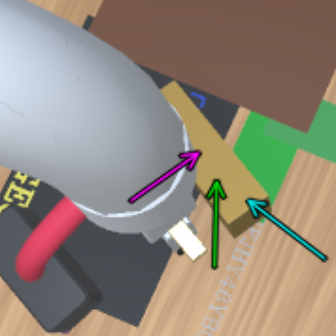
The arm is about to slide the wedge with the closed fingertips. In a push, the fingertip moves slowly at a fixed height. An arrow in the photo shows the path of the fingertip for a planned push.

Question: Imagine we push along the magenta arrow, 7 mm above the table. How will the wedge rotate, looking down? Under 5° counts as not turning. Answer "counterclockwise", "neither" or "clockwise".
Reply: clockwise
